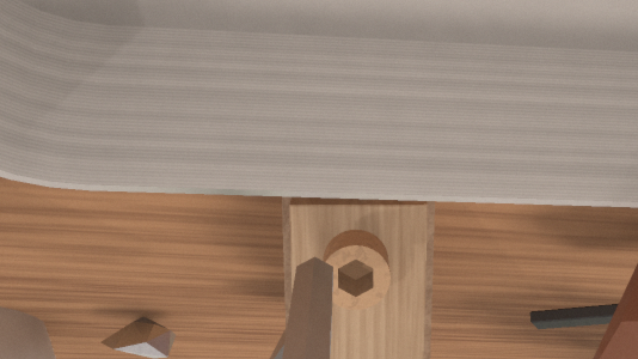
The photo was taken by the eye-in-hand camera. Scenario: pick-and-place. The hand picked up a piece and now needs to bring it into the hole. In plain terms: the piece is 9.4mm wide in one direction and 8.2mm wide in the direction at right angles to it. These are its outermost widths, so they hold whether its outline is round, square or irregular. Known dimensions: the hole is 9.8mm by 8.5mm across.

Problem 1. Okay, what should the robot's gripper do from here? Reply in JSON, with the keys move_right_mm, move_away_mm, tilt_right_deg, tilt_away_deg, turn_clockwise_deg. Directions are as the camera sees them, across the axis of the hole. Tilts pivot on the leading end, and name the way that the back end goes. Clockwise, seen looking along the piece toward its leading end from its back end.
{"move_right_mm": 9.5, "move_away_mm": 4.6, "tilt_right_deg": -1, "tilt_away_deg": -2, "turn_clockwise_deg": -1}

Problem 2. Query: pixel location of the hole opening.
(355, 278)

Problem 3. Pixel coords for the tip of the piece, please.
(315, 275)

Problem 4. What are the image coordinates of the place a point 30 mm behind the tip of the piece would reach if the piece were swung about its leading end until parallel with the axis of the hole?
(307, 333)

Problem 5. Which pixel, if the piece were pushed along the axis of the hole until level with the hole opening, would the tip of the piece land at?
(317, 257)

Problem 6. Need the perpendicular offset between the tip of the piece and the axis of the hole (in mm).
10.5 mm
